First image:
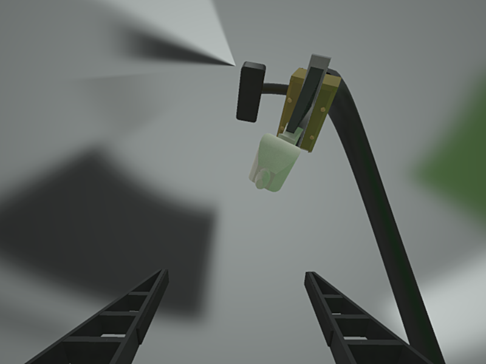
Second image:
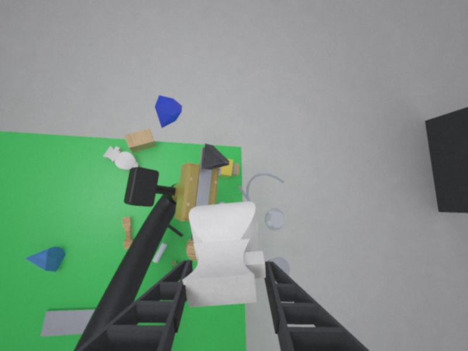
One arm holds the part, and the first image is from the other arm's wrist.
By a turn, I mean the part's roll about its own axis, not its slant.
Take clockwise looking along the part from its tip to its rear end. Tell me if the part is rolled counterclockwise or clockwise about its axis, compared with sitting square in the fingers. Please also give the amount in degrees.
Clockwise, 8°
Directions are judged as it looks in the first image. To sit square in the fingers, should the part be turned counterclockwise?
Yes
